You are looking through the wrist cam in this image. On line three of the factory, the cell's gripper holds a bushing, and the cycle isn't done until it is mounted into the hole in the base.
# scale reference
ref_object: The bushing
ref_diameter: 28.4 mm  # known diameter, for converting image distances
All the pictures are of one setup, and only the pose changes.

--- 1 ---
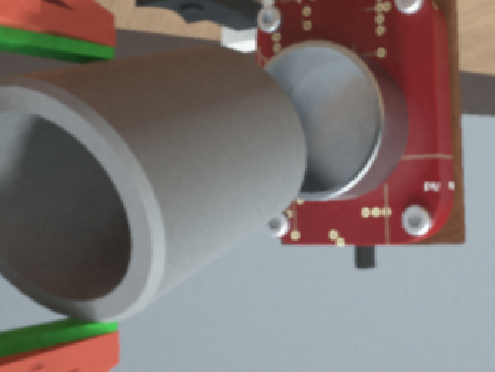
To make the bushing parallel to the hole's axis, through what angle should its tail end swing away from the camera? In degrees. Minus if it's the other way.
4

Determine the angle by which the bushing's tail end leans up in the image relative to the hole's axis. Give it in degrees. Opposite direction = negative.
-19

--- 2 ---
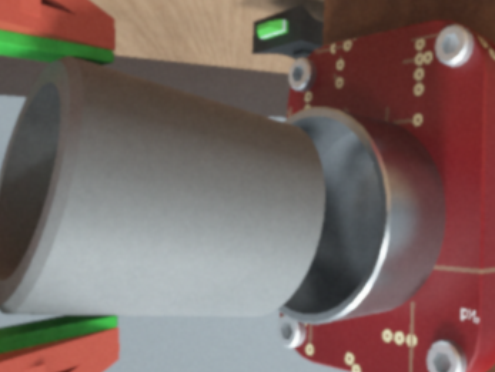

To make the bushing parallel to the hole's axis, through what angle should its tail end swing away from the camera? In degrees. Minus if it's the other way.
-6

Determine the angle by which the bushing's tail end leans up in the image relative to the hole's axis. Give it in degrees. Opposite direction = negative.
7

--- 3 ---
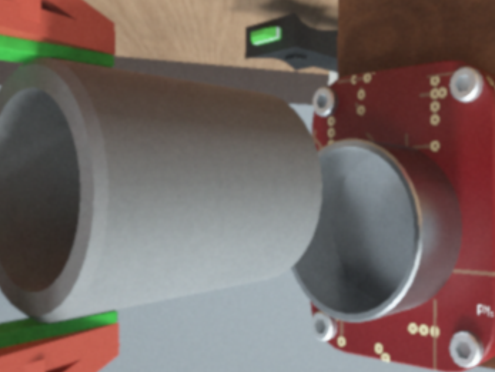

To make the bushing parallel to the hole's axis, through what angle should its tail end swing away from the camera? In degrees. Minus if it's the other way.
1

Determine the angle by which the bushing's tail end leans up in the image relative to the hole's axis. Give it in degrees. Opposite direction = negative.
-2

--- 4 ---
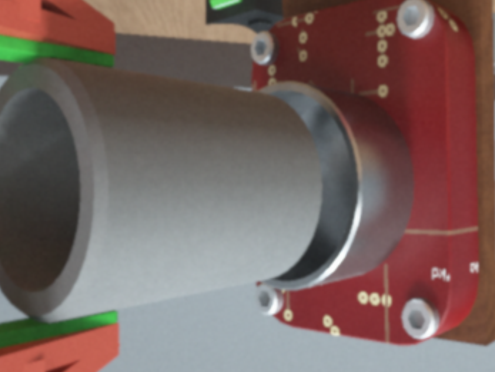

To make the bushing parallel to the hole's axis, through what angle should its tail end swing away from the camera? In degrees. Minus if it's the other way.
0

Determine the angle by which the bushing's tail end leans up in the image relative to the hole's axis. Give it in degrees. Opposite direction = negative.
0

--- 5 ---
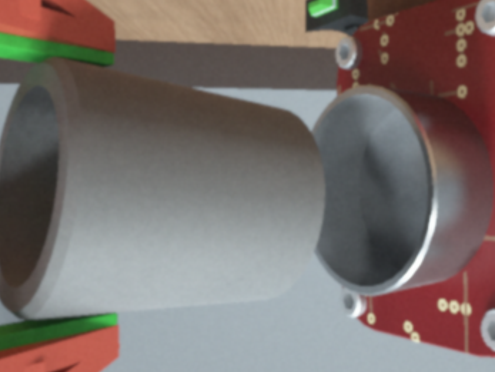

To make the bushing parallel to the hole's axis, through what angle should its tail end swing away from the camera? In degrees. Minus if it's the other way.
3

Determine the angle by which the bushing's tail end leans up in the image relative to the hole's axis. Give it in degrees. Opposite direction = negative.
6

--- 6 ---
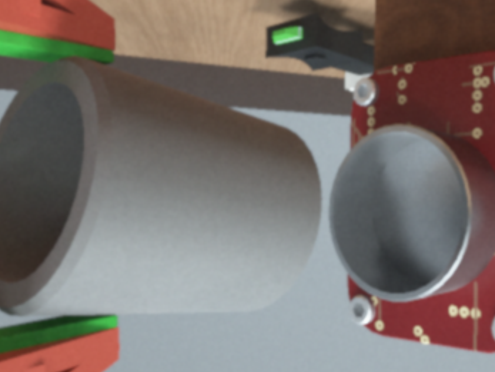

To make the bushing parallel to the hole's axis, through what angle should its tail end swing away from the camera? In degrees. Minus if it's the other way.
0

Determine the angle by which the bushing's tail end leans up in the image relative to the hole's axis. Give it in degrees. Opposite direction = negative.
8

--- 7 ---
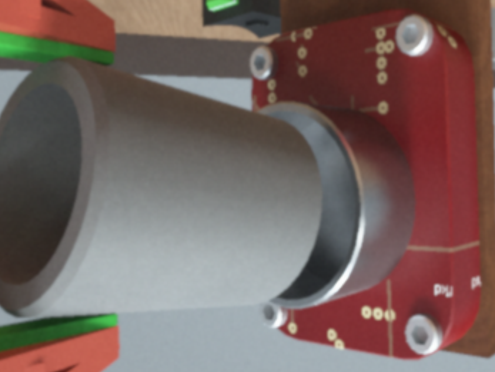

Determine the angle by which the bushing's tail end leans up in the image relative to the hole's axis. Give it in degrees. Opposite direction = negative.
10

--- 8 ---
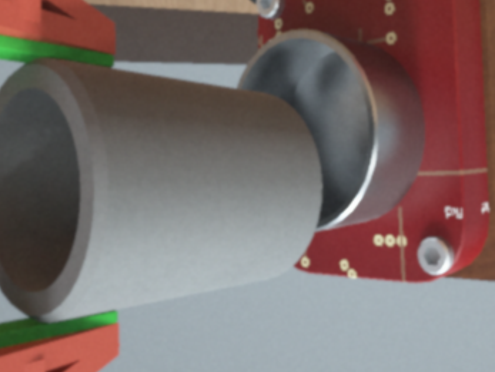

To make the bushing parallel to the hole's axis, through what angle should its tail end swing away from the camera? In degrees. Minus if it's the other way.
-1

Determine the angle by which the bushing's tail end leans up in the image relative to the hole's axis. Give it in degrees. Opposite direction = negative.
3
